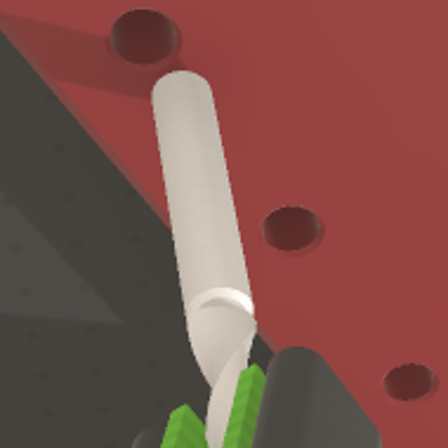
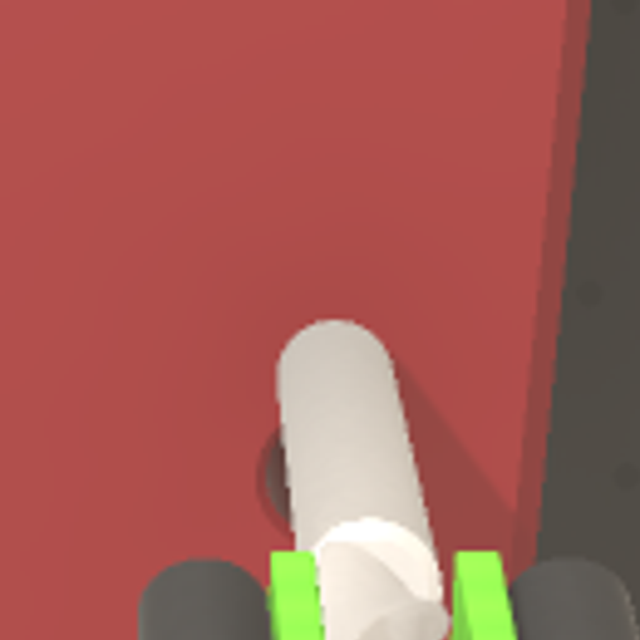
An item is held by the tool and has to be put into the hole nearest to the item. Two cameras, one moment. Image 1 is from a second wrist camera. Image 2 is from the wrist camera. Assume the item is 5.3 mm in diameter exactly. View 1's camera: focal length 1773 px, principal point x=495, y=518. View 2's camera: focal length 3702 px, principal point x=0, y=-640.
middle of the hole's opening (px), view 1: x=143, y=40
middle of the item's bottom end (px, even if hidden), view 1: x=181, y=93
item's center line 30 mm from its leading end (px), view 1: x=220, y=316
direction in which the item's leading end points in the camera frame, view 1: [-0.22, -0.73, 0.65]
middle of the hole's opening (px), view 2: x=327, y=479
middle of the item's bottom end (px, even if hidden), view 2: x=334, y=375
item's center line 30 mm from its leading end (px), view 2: x=372, y=592
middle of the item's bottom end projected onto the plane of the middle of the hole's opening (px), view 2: x=331, y=365
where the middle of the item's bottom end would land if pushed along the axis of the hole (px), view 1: x=179, y=81
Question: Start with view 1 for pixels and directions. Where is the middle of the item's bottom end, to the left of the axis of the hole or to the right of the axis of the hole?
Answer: right
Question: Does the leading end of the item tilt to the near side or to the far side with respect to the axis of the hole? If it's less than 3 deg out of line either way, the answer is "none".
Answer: none
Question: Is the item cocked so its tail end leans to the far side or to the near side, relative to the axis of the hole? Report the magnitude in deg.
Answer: near side, 1.5 deg
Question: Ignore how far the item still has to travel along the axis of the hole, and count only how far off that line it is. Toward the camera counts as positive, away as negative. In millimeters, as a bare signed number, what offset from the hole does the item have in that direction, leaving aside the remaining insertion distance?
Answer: -4.5
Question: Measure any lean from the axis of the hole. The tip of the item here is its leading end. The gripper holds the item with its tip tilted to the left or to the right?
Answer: The tip is tilted to the left.
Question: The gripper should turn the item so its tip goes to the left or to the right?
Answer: So the tip goes to the right.
